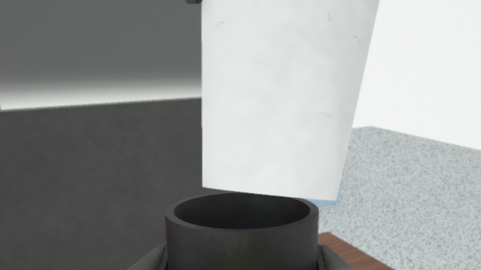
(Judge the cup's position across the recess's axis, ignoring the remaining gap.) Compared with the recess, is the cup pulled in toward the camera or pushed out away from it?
Pulled in

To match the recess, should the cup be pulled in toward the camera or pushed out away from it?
Pushed out

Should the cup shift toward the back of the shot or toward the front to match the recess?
Toward the back

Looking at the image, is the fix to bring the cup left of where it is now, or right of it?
The fix is to bring it left.

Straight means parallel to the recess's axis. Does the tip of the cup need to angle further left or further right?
Further right

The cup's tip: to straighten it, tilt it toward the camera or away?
Away, by 12°.

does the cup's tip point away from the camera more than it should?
no

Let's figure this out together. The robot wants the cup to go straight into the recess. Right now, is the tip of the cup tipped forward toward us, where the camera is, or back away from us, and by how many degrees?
Forward toward us, 12 degrees.
